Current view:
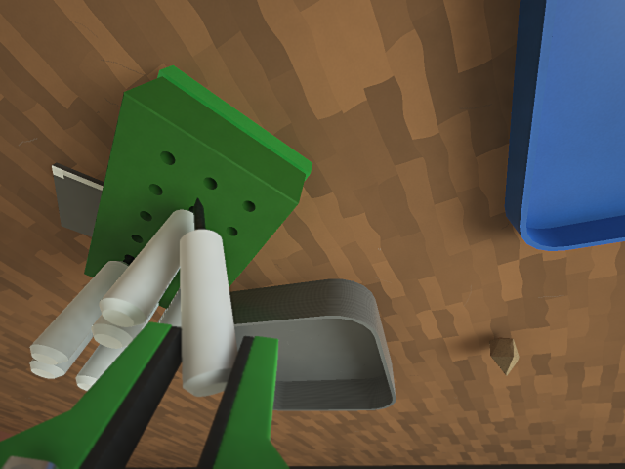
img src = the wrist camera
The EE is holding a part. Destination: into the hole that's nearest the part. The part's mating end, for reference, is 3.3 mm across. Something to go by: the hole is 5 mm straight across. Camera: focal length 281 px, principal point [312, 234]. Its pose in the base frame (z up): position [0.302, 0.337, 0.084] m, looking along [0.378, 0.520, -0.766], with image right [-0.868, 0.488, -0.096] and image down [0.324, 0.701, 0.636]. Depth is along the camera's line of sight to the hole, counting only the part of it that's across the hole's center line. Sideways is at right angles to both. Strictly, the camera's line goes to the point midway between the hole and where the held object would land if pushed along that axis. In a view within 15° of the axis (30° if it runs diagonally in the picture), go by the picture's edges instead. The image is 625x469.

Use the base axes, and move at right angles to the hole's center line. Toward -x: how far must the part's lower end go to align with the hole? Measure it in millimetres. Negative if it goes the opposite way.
2
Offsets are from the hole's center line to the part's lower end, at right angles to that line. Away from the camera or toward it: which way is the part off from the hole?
away
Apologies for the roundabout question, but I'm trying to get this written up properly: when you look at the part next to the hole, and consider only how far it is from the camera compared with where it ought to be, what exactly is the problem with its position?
It's too far from the camera
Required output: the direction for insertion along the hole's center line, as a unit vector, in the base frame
[0.00, 0.00, -1.00]
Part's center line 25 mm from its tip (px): [202, 256]
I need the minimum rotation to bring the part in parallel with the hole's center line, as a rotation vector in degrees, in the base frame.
[21, 14, 0]
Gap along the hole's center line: 8 mm
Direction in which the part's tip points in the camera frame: [-0.30, -0.75, 0.60]
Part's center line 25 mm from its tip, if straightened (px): [160, 247]
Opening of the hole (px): [210, 183]
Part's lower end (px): [197, 198]
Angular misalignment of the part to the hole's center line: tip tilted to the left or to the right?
Left
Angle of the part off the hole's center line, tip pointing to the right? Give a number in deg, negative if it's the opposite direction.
-25
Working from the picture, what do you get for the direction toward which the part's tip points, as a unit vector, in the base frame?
[0.24, -0.36, -0.90]
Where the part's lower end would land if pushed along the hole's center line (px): [206, 187]
